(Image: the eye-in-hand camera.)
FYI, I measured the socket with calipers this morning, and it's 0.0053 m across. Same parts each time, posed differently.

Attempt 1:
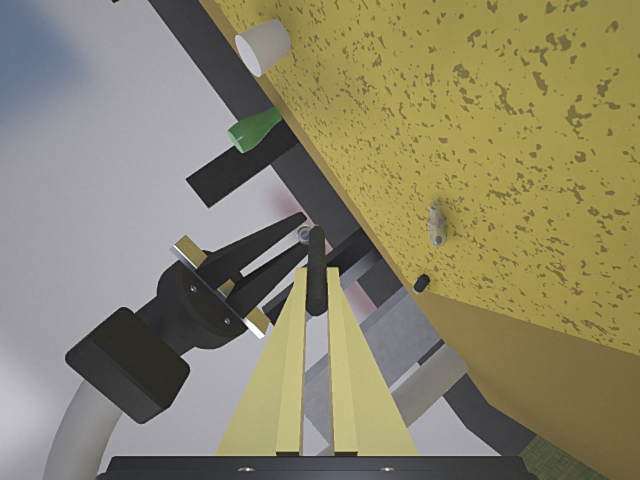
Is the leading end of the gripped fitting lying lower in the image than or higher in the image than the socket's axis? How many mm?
higher, 7 mm

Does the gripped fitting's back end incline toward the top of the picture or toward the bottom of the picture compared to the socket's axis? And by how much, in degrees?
down, 14 degrees

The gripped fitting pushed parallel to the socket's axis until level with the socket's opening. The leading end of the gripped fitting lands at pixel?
(314, 225)

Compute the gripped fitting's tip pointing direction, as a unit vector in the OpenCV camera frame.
[0.00, -0.45, 0.89]

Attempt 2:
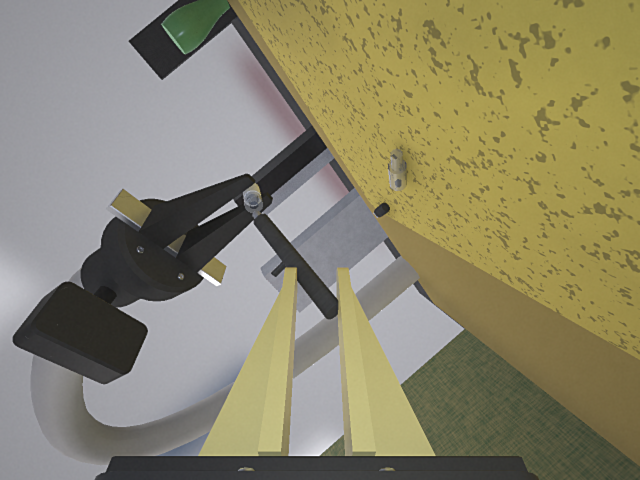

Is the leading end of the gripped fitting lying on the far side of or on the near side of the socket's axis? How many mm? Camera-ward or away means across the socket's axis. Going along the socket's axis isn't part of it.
0 mm

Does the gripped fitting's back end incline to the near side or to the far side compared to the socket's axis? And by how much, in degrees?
far side, 10 degrees

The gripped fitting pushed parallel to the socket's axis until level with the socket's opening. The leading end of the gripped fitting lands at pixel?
(254, 205)

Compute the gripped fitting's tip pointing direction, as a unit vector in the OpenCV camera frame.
[-0.53, -0.58, 0.62]

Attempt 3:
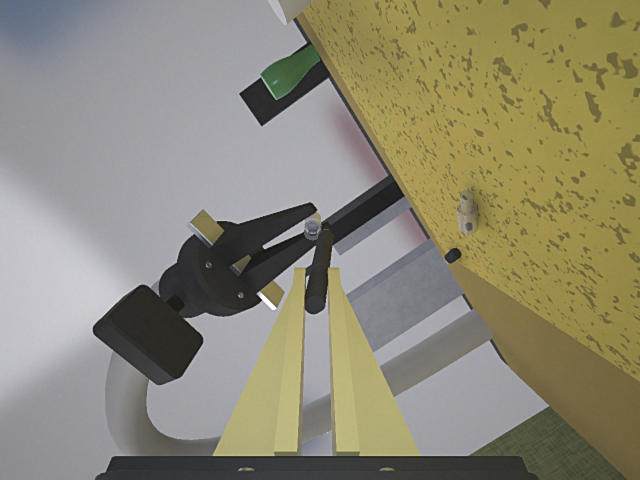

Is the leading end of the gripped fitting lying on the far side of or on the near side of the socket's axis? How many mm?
0 mm

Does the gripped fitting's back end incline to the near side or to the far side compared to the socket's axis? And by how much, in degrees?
near side, 2 degrees

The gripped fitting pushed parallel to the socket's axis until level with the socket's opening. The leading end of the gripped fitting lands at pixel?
(326, 232)

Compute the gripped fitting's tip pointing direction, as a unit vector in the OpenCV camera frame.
[0.09, -0.41, 0.91]

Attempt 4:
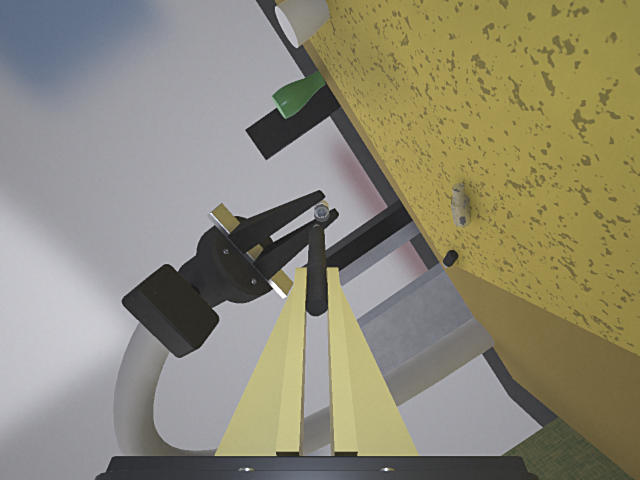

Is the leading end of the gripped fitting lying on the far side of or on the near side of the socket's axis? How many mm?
0 mm

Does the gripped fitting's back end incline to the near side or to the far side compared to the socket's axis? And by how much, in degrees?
far side, 7 degrees

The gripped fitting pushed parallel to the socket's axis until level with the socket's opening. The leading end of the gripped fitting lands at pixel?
(317, 214)

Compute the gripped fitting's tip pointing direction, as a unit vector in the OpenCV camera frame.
[0.00, -0.45, 0.89]

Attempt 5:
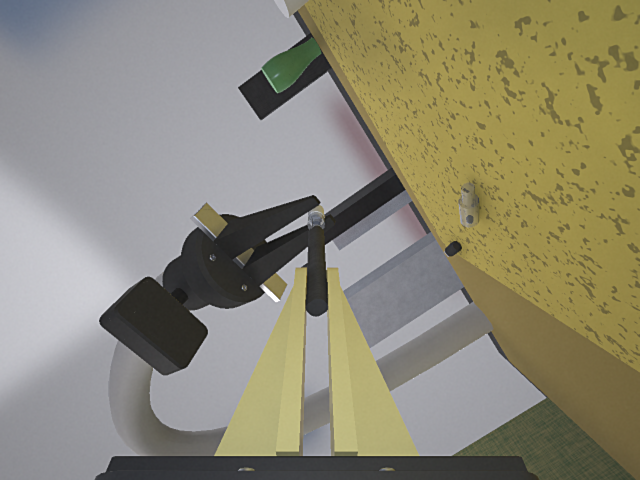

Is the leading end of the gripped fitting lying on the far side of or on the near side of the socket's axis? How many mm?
0 mm

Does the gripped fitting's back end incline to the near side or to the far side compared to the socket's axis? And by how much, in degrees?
0 degrees

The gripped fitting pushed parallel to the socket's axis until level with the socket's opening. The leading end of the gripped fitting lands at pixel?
(316, 224)

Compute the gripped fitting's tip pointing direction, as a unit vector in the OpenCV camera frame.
[-0.01, -0.46, 0.89]

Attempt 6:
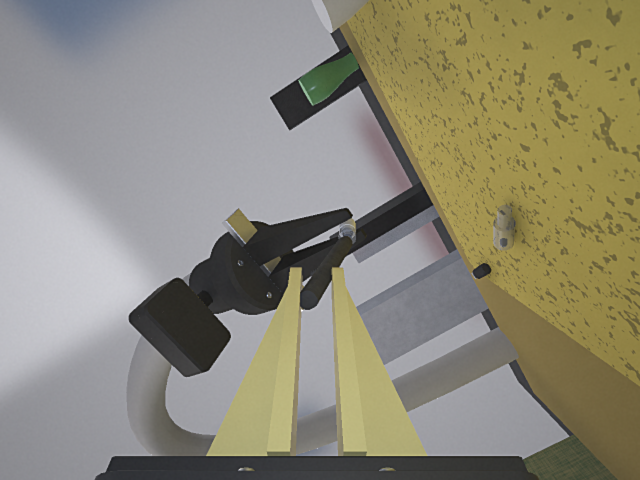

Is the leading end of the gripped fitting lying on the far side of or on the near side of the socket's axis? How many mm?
0 mm

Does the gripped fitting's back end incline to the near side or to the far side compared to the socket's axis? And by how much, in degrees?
near side, 6 degrees

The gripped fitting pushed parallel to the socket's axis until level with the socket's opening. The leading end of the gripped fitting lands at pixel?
(347, 237)

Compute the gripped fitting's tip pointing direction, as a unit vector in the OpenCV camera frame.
[0.29, -0.33, 0.90]

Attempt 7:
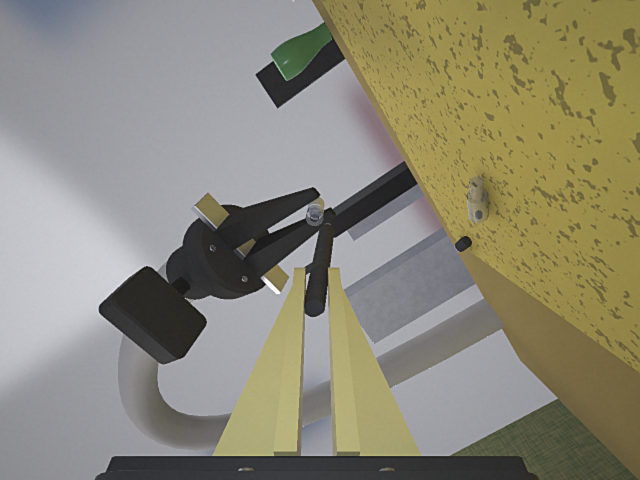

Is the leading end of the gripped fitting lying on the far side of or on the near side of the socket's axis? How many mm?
far side, 4 mm

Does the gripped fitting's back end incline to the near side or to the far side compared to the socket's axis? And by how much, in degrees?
0 degrees

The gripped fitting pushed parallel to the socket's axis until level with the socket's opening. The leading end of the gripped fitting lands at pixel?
(327, 225)

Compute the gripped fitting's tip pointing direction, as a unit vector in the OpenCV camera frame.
[0.10, -0.47, 0.88]
